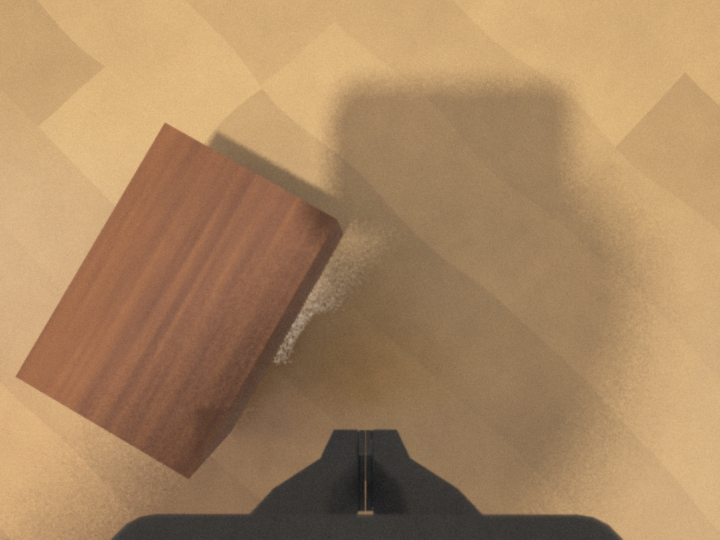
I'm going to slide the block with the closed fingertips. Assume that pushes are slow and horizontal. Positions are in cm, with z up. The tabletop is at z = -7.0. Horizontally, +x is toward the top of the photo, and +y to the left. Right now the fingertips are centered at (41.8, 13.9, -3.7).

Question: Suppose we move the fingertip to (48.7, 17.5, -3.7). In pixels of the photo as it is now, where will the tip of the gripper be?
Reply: (255, 242)

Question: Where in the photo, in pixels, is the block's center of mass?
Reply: (201, 295)

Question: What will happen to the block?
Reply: It slides, and turns counterclockwise by about 35° (seen from above).
